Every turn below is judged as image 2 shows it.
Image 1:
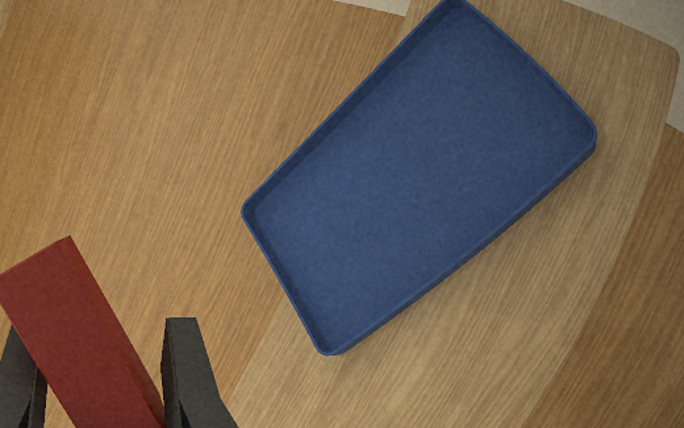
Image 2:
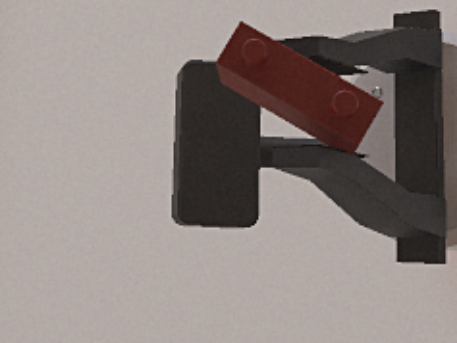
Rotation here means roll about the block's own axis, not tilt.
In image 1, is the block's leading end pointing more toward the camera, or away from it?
Away
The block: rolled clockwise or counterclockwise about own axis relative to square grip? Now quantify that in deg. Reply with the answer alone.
Clockwise, 29°
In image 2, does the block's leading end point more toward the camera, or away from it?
Toward
